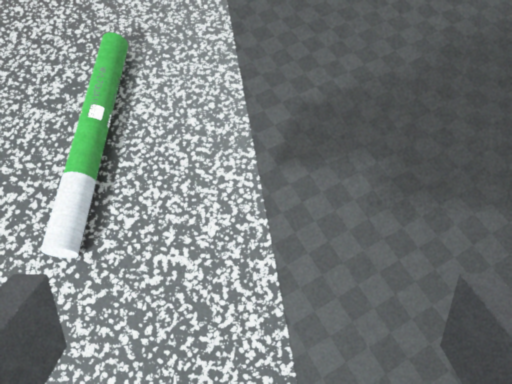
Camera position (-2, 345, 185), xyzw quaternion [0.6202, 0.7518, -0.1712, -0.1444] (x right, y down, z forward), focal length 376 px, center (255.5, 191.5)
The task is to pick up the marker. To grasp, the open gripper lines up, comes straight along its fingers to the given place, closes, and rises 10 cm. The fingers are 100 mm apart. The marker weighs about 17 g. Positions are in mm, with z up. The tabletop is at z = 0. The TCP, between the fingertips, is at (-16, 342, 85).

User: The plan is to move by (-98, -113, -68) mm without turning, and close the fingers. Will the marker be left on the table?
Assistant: No.

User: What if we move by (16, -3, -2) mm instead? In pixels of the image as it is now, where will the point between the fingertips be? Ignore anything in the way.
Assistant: (230, 378)

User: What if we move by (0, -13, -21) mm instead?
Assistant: (211, 313)
